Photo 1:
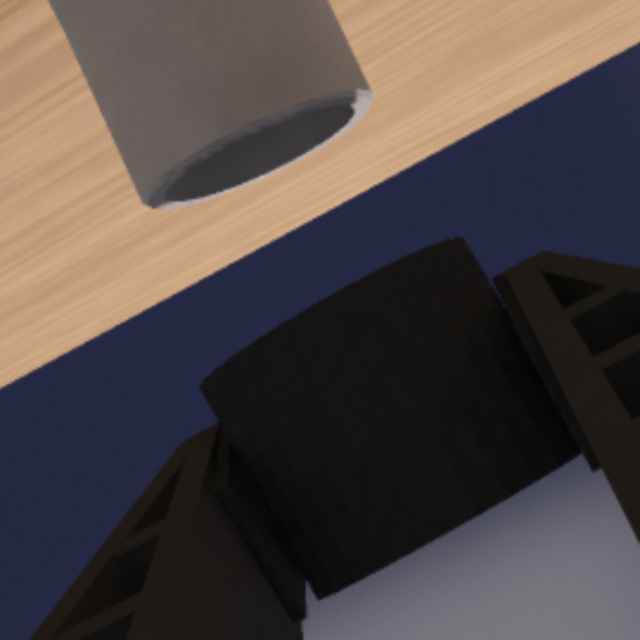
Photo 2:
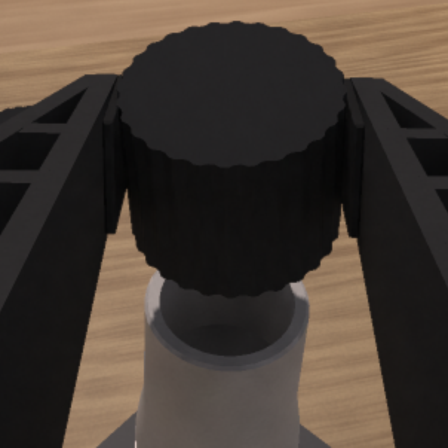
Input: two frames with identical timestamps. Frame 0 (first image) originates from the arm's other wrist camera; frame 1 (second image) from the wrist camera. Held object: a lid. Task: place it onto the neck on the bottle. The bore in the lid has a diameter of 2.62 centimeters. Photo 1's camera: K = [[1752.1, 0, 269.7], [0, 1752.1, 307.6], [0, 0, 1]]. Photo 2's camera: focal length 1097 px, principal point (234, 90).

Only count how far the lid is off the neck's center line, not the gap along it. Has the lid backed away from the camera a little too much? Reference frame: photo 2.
Yes

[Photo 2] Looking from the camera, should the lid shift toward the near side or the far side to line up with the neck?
Near side

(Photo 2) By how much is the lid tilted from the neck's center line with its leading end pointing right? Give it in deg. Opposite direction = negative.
+5

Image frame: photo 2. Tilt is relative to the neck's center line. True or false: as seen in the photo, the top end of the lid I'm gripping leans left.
True

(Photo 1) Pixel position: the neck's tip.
(260, 154)

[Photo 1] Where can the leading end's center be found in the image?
(332, 314)

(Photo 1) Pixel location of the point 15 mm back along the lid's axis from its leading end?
(406, 444)

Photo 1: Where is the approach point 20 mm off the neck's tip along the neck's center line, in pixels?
(343, 333)

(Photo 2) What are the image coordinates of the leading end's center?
(235, 216)

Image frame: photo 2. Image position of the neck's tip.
(227, 300)

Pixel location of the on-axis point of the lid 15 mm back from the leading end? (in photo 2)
(233, 139)

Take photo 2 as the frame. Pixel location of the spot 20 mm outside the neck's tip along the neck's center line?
(234, 209)

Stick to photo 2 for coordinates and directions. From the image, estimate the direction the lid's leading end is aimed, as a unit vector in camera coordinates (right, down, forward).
[0.03, 0.77, 0.63]

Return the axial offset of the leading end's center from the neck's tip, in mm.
17.7 mm

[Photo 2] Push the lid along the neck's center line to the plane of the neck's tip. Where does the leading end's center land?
(229, 296)

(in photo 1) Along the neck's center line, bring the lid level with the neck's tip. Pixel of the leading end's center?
(258, 157)
